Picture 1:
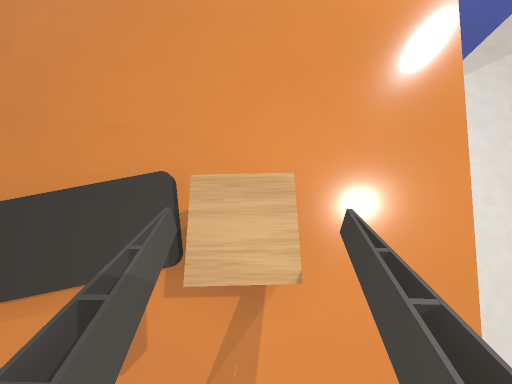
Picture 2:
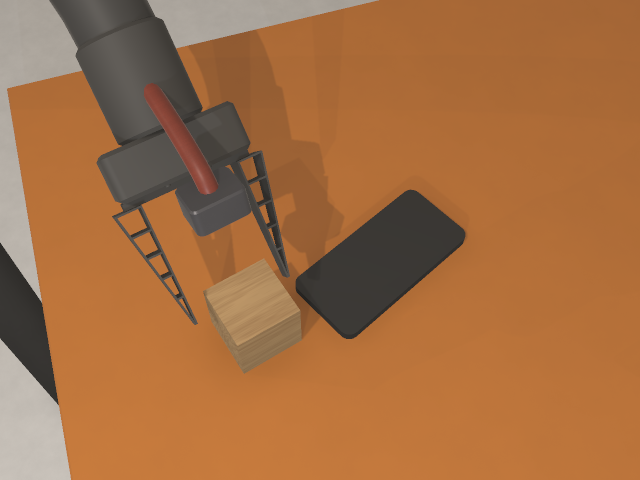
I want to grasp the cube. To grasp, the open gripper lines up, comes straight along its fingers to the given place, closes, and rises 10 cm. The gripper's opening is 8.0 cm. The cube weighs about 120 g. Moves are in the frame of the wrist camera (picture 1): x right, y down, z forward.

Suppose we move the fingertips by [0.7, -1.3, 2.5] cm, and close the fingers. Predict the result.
A finger hits the cube on the way in.
